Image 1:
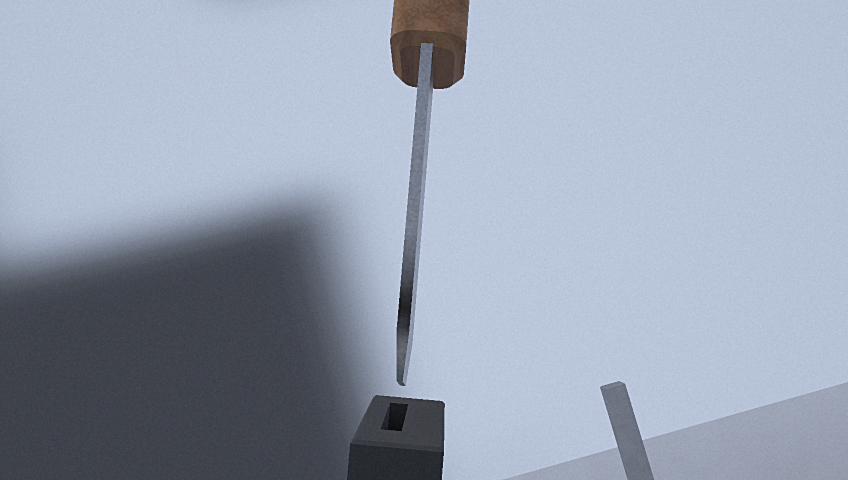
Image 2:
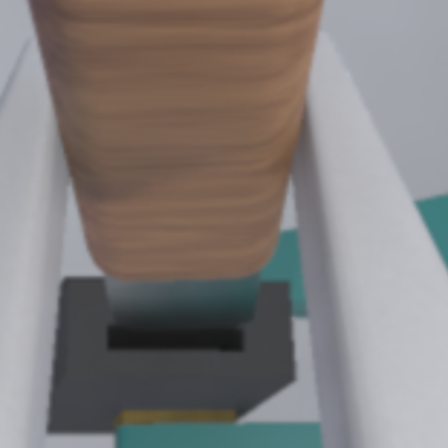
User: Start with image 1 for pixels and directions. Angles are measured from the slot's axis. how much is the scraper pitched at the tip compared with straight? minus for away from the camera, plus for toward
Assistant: +13°
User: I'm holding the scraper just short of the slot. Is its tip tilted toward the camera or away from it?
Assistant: Toward the camera.
